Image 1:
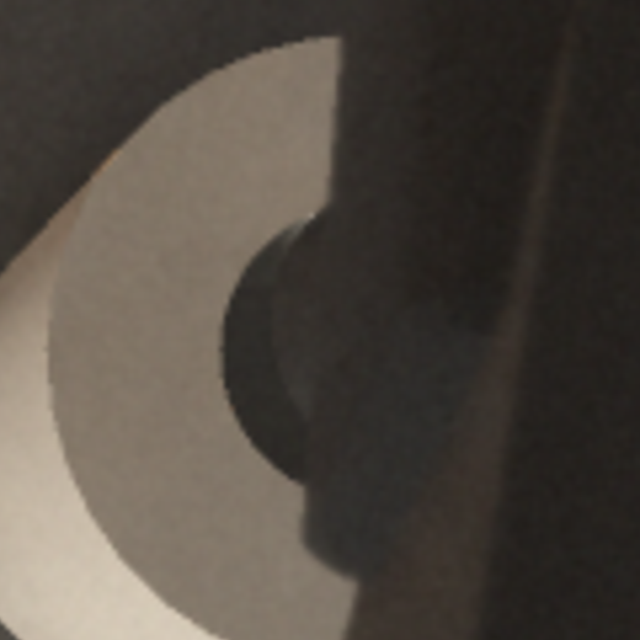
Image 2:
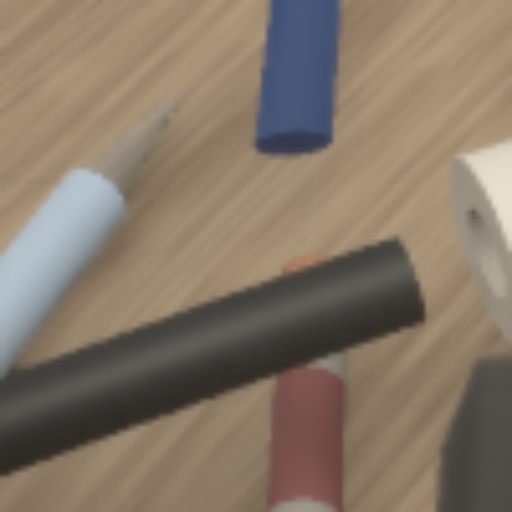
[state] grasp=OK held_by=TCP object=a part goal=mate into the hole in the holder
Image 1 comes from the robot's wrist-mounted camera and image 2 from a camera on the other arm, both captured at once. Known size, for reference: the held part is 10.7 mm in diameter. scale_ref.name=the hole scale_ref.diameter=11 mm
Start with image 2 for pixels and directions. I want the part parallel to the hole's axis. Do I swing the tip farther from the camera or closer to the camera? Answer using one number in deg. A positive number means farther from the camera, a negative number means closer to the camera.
0
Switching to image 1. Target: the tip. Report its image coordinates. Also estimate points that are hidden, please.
(424,322)
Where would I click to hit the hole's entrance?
(369,352)
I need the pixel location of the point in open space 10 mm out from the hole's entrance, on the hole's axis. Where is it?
(425,322)
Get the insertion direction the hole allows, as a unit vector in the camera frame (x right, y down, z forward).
[-0.28, 0.18, 0.94]
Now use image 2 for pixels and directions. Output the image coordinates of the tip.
(409,279)
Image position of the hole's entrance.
(486,252)
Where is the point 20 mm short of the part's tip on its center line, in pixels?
(247,336)
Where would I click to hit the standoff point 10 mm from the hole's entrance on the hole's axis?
(407,280)
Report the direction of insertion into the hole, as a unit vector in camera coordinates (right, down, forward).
[0.91, -0.35, 0.22]
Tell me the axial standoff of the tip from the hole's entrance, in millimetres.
9.7
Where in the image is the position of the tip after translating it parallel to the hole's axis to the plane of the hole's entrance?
(486,253)
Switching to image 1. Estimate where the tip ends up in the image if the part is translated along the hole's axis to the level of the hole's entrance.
(369,350)
